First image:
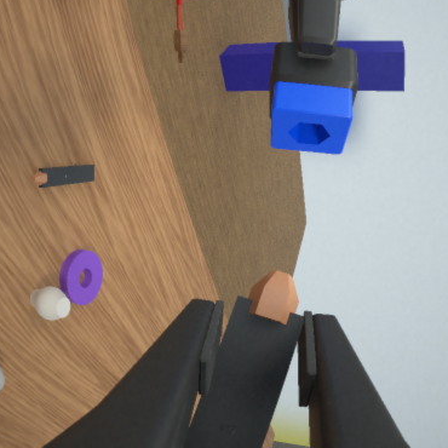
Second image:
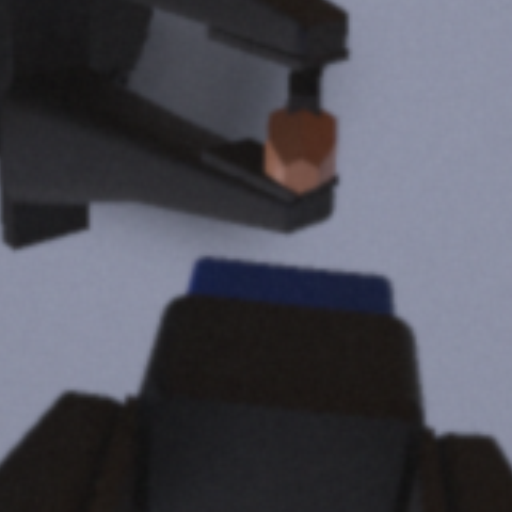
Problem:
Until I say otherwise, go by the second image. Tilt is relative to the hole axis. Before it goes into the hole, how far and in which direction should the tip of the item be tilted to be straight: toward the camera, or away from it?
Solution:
11.5° toward the camera
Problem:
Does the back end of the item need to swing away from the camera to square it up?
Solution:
Yes
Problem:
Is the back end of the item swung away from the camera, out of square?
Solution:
No
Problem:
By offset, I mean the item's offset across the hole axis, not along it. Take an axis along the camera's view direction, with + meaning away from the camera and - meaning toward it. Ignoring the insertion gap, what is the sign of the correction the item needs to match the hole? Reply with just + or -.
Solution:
+
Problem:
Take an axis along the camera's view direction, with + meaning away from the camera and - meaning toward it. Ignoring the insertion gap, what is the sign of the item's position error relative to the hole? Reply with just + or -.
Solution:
-
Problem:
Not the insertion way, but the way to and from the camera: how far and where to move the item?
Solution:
3.5 mm farther from the camera
